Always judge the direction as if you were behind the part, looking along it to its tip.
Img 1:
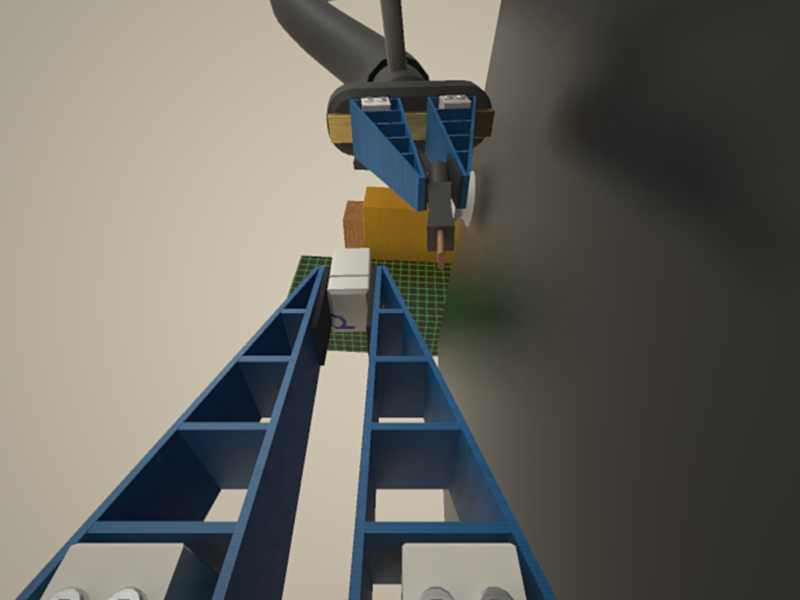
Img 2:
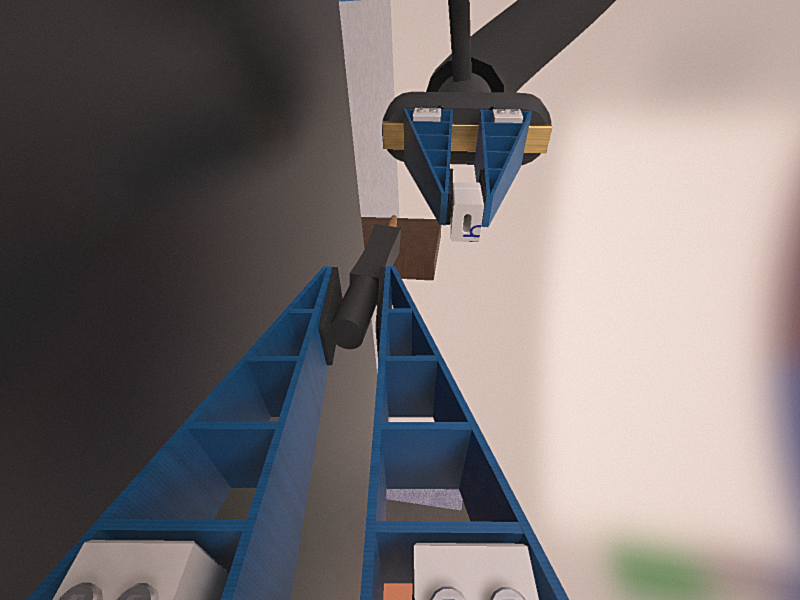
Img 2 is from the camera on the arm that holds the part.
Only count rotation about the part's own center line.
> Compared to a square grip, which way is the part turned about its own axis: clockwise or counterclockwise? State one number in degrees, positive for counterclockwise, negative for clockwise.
-5
